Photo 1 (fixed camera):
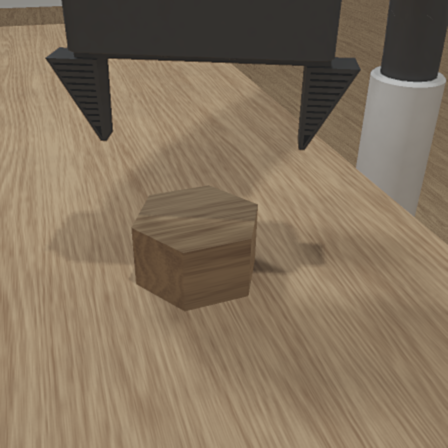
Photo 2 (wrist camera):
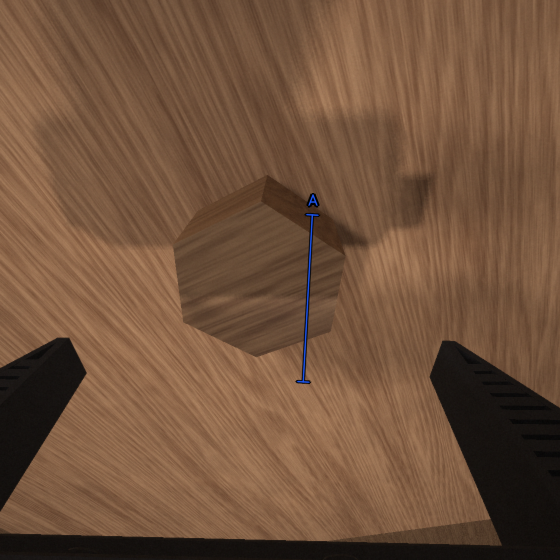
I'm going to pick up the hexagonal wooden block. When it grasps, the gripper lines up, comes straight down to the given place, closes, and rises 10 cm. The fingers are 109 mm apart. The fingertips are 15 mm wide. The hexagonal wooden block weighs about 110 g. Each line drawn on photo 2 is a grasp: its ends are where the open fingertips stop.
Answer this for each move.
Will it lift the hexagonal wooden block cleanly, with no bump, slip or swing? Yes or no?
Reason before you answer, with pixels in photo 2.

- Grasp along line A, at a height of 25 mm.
Open fingertips: (312, 214) and (303, 381)
Way in: a finger hits the hexagonal wooden block at (295, 223).
Answer: No
